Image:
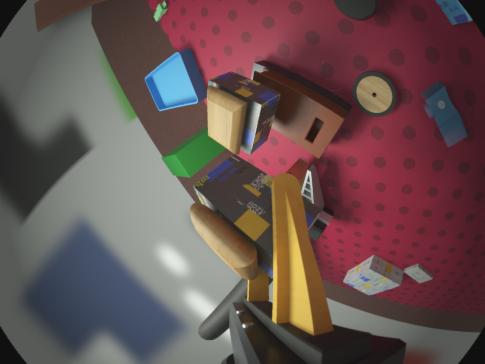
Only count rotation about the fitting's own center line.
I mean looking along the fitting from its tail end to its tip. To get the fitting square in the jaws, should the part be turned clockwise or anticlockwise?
clockwise
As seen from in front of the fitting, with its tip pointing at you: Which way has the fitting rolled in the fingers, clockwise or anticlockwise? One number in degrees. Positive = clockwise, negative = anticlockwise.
13
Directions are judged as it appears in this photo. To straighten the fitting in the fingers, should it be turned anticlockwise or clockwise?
clockwise
